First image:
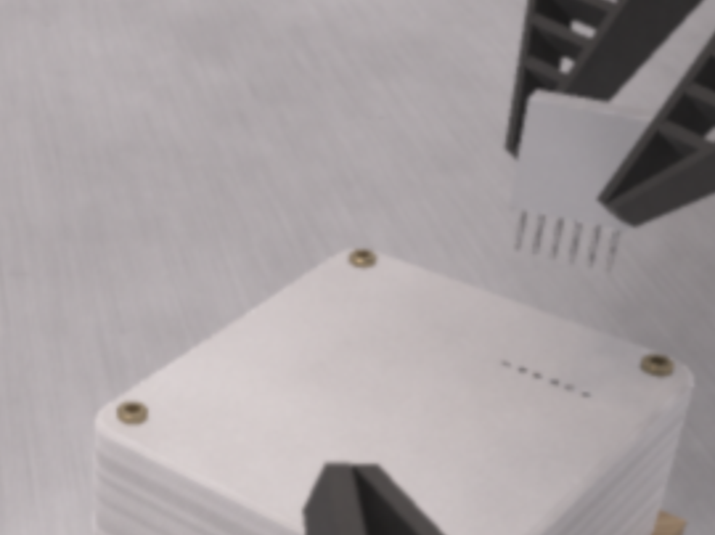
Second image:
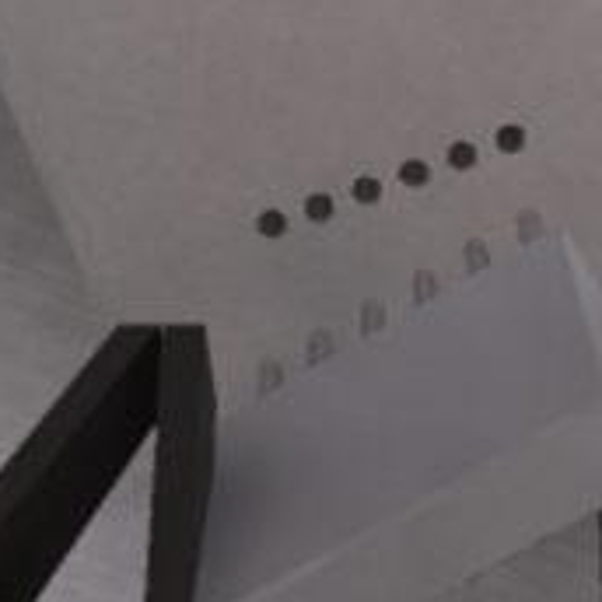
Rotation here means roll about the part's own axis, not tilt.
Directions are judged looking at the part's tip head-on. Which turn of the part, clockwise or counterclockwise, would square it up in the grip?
Counterclockwise
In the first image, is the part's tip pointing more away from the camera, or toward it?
Away
